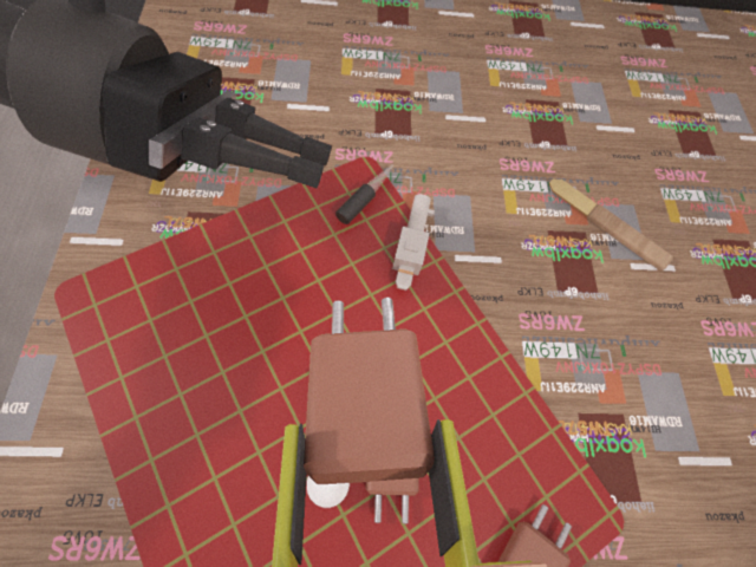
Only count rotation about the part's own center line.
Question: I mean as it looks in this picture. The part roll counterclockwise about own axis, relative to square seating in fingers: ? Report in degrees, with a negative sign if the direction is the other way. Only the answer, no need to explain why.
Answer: 5
